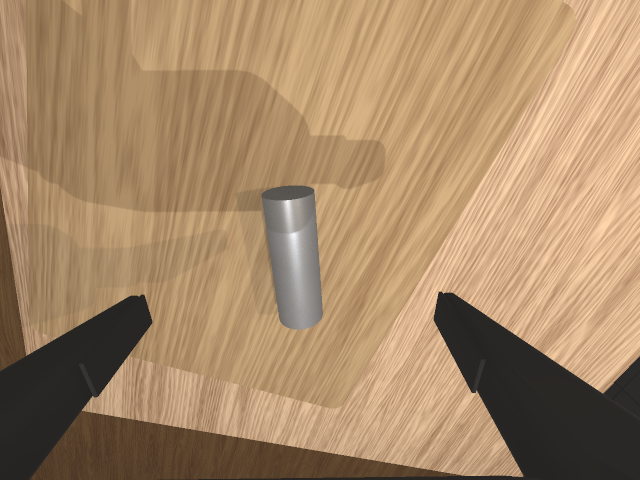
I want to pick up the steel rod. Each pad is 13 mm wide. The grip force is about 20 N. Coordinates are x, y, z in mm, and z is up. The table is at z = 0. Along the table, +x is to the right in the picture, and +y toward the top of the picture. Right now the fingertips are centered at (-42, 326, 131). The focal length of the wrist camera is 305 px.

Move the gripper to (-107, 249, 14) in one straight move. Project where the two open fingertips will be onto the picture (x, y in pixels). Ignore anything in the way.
(163, 297) and (293, 296)

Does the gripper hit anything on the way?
Yes.
